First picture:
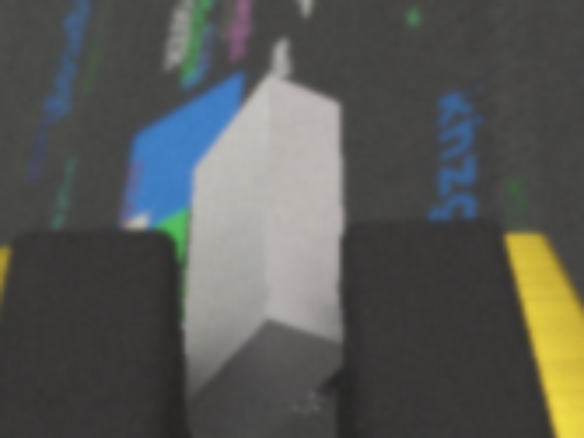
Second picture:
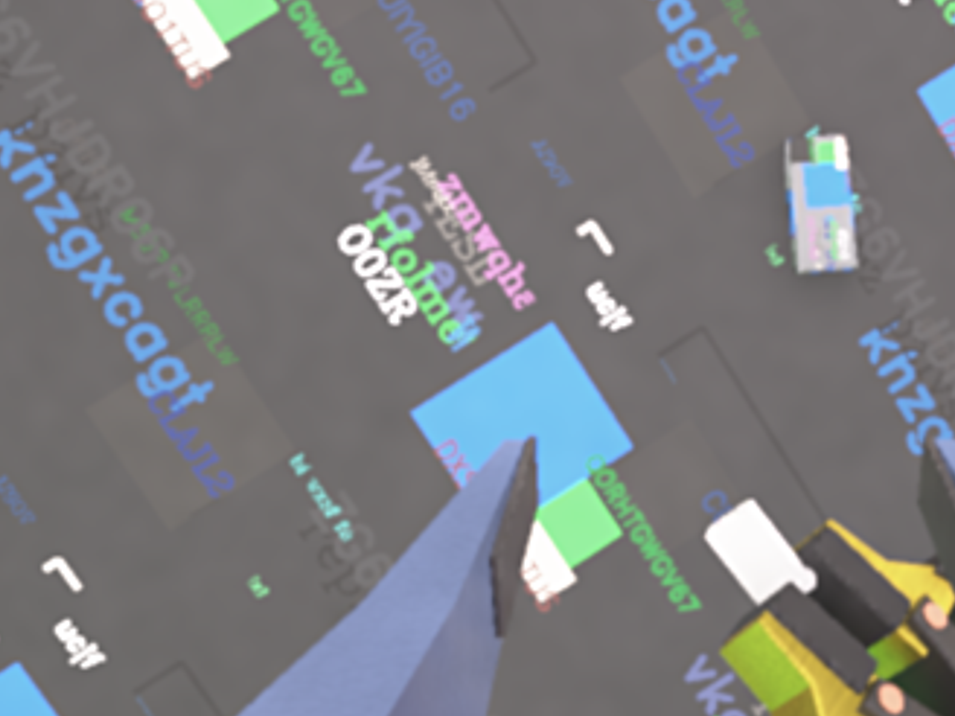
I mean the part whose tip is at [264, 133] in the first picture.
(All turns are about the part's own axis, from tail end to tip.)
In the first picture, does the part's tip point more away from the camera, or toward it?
away
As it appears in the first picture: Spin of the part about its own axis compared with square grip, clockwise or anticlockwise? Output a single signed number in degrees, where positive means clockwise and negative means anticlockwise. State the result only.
30
